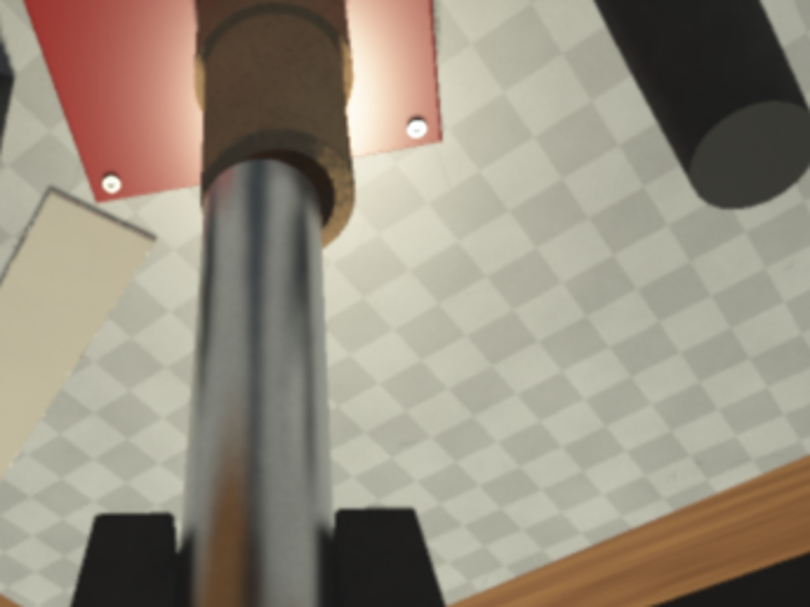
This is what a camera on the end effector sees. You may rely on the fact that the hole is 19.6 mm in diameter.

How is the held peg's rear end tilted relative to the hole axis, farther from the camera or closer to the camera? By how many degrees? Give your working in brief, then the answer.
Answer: If it were straight, the held peg would be seen about 35° from end-on
It's seen about 34° from end-on
Its rear end leans 35 - 34 = 1° closer to the camera, so its leading end points farther from the camera
Answer: closer, 1°
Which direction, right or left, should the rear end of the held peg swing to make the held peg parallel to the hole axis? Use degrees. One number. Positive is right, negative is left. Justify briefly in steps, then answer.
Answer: Leading end at [262, 211]
50 mm back along its center line: [259, 424]
If it were straight, that would be at [266, 430]
The difference has a component of 6.9 px left
At about 7.27 px/mm, that's 6.9 / 7.27 = 0.9 mm
Its rear end leans asin(0.9 / 50) = 1° that way, so its leading end points right
Answer: 1
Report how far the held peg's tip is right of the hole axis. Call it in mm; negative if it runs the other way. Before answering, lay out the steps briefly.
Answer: Leading end at [262, 211], hole at [277, 200]
Gap along the axis ≈ 4.1 mm
Pushed straight in, it lands at [261, 197]
Its miss has a component of 15.9 px left
Scale that way ≈ 5.95 px/mm
Offset = 15.9 / 5.95 = 2.7 mm
Answer: -2.7
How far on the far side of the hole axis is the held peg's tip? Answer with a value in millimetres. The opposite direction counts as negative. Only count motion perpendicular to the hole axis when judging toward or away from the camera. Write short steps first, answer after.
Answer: Leading end at [262, 211], hole at [277, 200]
Gap along the axis ≈ 4.1 mm
Pushed straight in, it lands at [261, 197]
Its miss has a component of 3.8 px closer to the camera
Scale that way ≈ 5.09 px/mm
Offset = 3.8 / 5.09 = 0.7 mm
Answer: -0.7
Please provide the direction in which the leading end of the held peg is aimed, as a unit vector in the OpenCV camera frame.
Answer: [0.02, -0.77, 0.64]
